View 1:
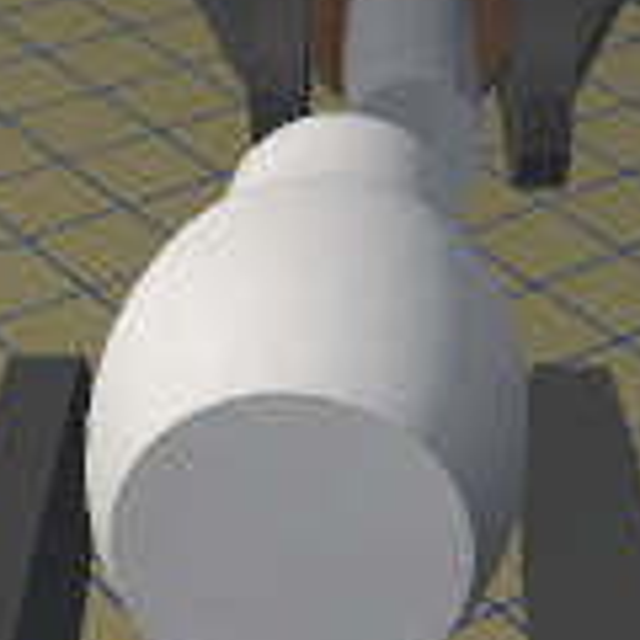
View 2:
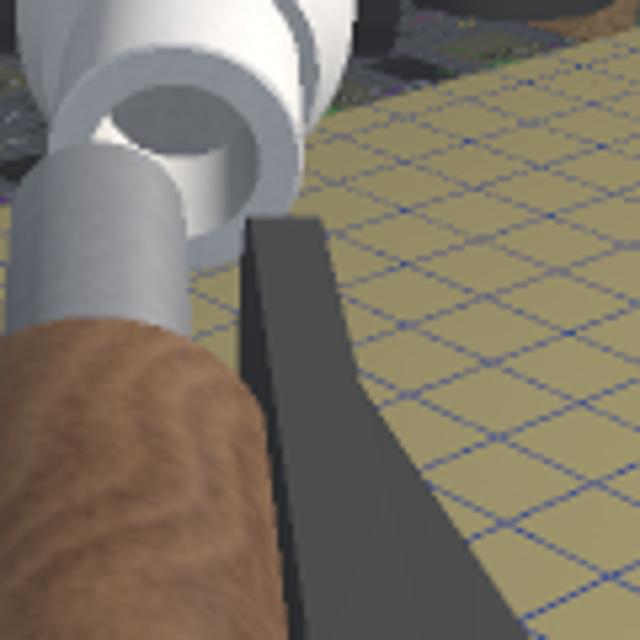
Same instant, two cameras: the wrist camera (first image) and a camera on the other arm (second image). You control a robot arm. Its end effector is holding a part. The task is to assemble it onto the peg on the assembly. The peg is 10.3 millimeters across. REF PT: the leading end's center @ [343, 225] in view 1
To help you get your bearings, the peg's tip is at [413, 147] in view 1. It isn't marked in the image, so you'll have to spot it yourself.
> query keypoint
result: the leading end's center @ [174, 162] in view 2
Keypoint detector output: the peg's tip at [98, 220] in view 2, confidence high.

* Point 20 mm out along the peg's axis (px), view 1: [418, 265]
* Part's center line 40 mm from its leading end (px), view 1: [293, 534]
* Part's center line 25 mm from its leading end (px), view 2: [184, 12]
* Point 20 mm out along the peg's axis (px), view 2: [99, 82]
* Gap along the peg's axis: 11 mm
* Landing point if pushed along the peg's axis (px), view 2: [179, 242]
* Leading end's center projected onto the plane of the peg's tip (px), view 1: [345, 164]
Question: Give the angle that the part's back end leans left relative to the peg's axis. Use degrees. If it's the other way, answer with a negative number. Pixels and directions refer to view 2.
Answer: -3
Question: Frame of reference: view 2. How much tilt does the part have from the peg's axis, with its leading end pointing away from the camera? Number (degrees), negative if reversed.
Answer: 0
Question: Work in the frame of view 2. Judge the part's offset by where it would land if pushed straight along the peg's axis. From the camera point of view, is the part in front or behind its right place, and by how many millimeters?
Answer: Behind, 2 mm
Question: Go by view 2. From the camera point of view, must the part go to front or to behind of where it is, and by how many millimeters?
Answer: To front, 2 mm
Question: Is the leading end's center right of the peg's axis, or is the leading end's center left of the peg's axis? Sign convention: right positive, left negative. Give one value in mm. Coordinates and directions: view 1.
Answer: -5
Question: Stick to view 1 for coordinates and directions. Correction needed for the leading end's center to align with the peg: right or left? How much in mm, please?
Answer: Right, 5 mm
